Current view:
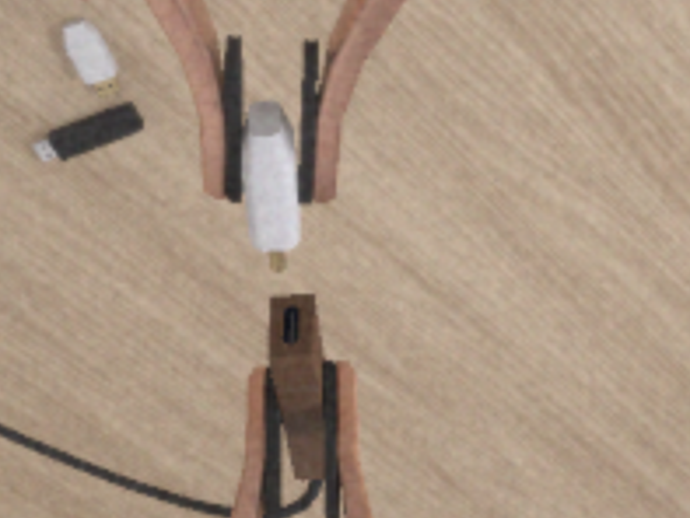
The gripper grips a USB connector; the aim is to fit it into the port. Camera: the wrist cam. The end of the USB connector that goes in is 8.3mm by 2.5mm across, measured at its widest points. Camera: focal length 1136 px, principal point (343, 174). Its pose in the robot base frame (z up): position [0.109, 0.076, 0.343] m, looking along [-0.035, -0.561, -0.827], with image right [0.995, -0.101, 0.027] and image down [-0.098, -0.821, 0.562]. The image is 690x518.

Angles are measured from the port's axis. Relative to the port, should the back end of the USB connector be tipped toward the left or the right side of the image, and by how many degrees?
Toward the left side, 3 degrees
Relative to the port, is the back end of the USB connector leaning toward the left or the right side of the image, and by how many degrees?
Toward the right side, 3 degrees
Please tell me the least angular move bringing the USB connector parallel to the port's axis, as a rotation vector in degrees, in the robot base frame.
[-4, -1, 4]
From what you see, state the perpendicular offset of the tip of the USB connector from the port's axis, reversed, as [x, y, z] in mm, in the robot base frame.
[-0.4, 0.3, -2.5]
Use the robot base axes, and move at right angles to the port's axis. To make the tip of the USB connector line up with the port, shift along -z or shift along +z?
-z
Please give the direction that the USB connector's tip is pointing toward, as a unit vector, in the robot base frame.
[-0.07, -0.98, -0.19]
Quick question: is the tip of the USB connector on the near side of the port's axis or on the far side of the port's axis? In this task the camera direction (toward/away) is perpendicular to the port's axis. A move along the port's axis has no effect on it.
Near side
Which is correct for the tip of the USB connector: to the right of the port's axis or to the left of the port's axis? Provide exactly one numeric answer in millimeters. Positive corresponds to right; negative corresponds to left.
0
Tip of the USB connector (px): (278, 253)
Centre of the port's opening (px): (291, 324)
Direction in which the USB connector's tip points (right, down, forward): [0.02, 0.70, 0.71]
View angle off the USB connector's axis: 41°
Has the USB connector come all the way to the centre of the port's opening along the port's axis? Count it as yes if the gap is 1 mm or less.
No
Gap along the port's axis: 20 mm
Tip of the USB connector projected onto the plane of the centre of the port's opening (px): (294, 335)
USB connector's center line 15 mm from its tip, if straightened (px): (264, 181)
